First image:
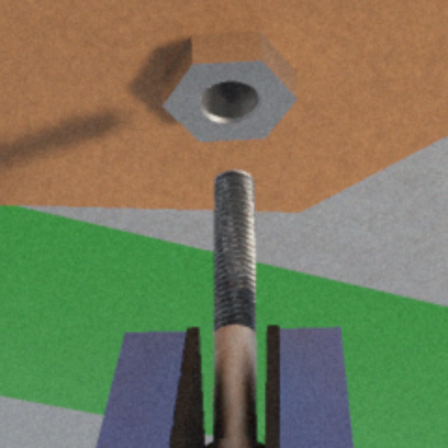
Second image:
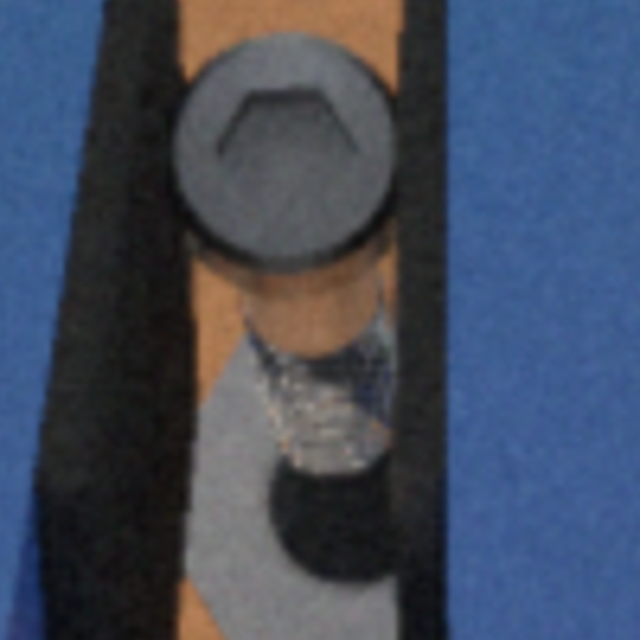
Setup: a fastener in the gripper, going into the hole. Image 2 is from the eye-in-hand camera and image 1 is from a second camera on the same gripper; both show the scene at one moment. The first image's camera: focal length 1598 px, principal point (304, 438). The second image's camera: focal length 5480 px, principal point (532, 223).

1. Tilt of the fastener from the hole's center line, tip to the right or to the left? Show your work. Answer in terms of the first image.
Tip at (234, 181)
20 mm back along its center line: (234, 358)
If it were straight, that would be at (243, 358)
The difference has a component of 8.9 px to the left
At about 11.11 px/mm, that's 8.9 / 11.11 = 0.8 mm
Its tail end leans asin(0.8 / 20) = 2° that way, so its tip points to the right
Answer: right
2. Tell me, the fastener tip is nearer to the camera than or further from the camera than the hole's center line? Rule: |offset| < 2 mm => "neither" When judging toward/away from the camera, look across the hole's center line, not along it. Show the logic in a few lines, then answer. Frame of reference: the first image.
Tip at (234, 181), hole at (230, 102)
Gap along the axis ≈ 8.9 mm
Pushed straight in, it lands at (230, 109)
Its miss has a component of 6.9 px further from the camera
Scale that way ≈ 6.76 px/mm
Offset = 6.9 / 6.76 = 1.0 mm
Answer: neither
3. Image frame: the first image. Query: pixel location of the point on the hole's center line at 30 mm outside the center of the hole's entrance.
(244, 362)
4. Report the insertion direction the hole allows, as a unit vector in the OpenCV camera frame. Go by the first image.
[-0.06, -0.87, 0.48]
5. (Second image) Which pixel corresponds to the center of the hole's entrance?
(352, 499)
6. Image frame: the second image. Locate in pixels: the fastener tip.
(332, 413)
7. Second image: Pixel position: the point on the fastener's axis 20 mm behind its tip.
(306, 267)
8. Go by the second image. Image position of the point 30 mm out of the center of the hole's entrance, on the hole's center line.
(271, 296)
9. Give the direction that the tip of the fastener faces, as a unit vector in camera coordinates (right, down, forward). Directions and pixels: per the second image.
[0.00, 0.23, 0.97]
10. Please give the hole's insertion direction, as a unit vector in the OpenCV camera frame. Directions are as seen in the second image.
[0.04, 0.23, 0.97]
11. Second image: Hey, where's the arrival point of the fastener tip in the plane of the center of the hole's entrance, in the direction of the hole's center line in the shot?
(353, 467)
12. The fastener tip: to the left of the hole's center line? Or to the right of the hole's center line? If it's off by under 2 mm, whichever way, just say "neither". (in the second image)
neither
